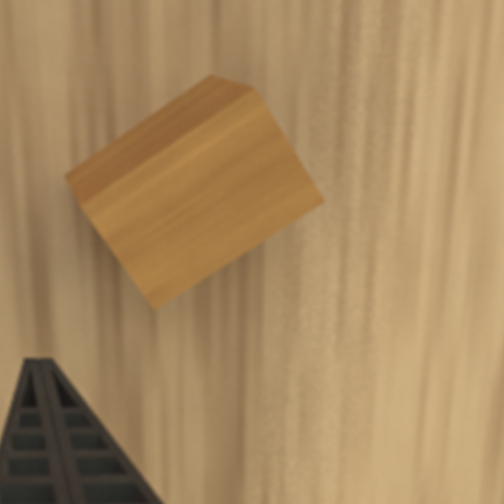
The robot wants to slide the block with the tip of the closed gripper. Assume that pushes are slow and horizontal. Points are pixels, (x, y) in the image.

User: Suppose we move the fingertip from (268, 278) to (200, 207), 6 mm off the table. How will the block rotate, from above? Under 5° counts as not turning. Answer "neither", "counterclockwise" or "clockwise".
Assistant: neither
